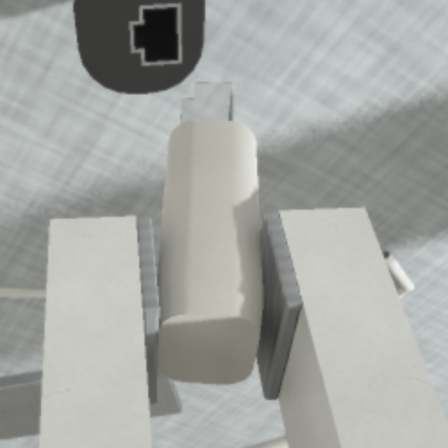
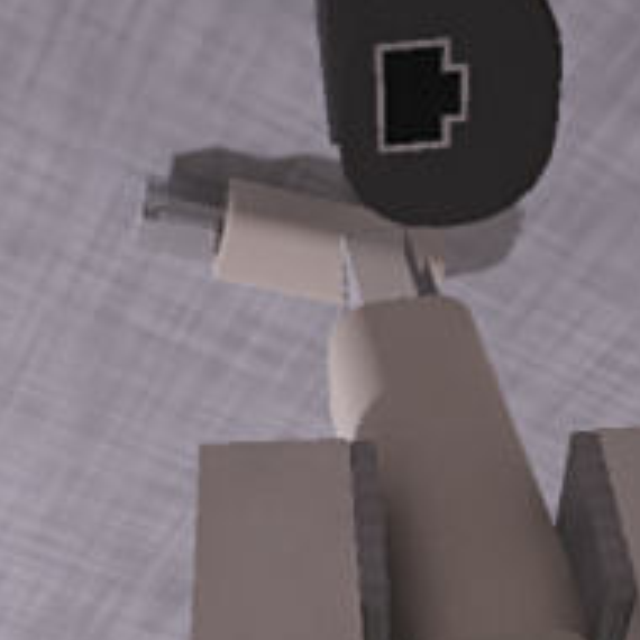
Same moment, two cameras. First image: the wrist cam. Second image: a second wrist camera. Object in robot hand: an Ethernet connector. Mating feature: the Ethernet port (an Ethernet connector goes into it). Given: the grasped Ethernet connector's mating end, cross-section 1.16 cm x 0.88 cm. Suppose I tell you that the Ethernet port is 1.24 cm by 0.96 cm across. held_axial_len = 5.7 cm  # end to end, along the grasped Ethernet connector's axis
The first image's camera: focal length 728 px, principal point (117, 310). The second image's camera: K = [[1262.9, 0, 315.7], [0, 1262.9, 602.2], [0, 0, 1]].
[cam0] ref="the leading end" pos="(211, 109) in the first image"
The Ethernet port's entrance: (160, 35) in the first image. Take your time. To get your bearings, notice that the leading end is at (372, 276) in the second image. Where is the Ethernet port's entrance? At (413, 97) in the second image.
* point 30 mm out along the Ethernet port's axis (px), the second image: (442, 234)
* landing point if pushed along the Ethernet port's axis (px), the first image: (197, 21)
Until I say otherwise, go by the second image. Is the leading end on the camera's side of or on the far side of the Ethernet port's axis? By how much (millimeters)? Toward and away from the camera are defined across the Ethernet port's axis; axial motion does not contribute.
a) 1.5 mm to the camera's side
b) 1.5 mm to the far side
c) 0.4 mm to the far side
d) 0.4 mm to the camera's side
b
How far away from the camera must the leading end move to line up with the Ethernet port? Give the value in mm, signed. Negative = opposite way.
-1.5
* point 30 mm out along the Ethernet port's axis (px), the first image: (168, 115)
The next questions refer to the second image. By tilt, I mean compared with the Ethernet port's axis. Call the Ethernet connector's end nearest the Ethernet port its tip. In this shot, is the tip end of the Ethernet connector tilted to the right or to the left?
It's tilted to the left.
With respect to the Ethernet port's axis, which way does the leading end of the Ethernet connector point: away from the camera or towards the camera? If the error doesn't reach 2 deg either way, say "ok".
ok
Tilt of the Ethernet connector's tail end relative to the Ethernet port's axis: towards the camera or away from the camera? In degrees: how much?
away, 1 deg
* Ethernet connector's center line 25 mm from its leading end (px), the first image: (209, 197)
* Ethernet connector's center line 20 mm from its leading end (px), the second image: (409, 395)
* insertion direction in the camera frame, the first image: [-0.01, -0.76, 0.65]
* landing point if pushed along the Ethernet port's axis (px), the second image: (351, 122)
